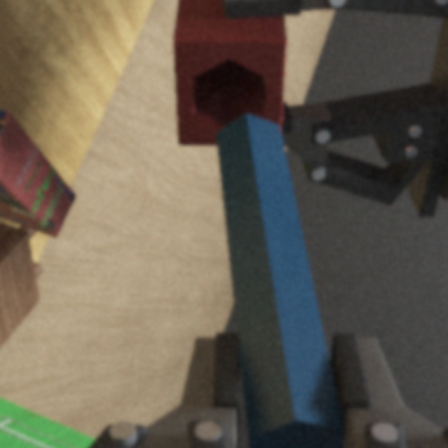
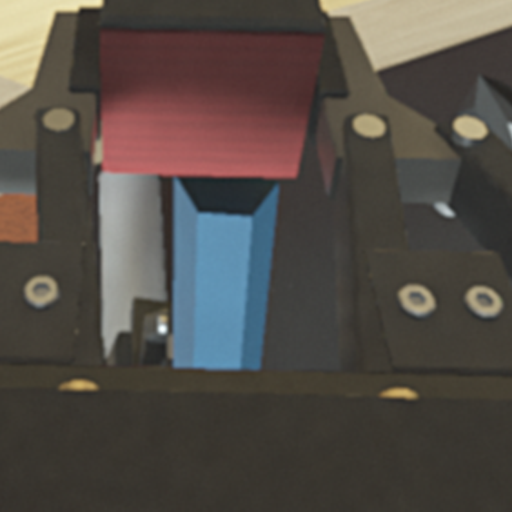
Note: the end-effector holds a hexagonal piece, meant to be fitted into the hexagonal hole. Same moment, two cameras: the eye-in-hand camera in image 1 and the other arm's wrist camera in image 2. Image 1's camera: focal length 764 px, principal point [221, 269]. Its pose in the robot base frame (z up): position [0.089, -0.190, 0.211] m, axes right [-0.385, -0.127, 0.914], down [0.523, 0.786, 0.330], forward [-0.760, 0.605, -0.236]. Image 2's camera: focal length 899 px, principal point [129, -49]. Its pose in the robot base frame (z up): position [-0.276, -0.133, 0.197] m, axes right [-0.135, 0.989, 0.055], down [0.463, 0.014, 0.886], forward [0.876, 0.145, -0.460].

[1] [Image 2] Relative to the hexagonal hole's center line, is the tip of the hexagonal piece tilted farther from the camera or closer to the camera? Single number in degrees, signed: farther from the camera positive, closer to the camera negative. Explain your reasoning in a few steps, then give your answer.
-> Tip at [226, 178]
50 mm back along its center line: [218, 322]
If it were straight, that would be at [210, 305]
The difference has a component of 16.1 px closer to the camera
At about 4.02 px/mm, that's 16.1 / 4.02 = 4.0 mm
Its rear end leans asin(4.0 / 50) = 5° that way, so its tip points farther from the camera
=> 5
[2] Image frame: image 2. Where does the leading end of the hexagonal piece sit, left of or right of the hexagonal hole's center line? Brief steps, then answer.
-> Tip at [226, 178], hexagonal hole at [196, 108]
Gap along the axis ≈ 14.7 mm
Pushed straight in, it lands at [231, 132]
Its miss has a component of 37.9 px right
Scale that way ≈ 5.21 px/mm
Offset = 37.9 / 5.21 = 7.3 mm
=> right
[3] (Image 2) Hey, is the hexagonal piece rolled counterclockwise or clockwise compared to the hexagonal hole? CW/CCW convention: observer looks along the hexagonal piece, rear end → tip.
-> counterclockwise
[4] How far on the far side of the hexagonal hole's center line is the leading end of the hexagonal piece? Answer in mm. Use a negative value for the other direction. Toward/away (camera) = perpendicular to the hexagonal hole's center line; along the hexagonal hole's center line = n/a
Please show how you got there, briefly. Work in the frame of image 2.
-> Image 2: tip at [226, 178], hexagonal hole at [196, 108]
Image 1: tip at [248, 144], hexagonal hole at [229, 96]
Let g be the gap along the axis, d the offset away from image 2's camera, and s the offset to the right in image 2
s ≈ 7.3 mm
In image 2 it looks 13.3 mm out along the axis: 0.65 g - 0.76 d + 0.02 s = 13.3
In image 1 it looks 5.7 mm across the axis (right is positive): -0.99 d + 0.13 s = 5.7
Solving: g = 14.6 mm, d = -4.8 mm
=> -4.8
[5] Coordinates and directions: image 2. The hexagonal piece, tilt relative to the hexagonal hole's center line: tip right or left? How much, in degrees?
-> 3° left
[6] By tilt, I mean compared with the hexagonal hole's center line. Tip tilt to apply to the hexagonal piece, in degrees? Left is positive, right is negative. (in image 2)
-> -3°
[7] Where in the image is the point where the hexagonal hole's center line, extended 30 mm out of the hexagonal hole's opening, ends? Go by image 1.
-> [228, 155]
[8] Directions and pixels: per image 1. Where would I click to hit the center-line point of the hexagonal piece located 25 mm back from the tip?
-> [257, 201]
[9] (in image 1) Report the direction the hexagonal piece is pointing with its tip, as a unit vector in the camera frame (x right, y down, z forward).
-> [-0.07, -0.71, 0.70]
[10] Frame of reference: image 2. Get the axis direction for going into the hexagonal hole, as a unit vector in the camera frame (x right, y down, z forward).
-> [0.00, -0.77, -0.64]
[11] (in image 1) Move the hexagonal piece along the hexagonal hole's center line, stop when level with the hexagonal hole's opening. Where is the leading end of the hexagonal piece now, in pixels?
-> [248, 116]
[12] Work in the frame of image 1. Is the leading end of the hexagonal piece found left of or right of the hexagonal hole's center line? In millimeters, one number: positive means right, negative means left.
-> 5.6
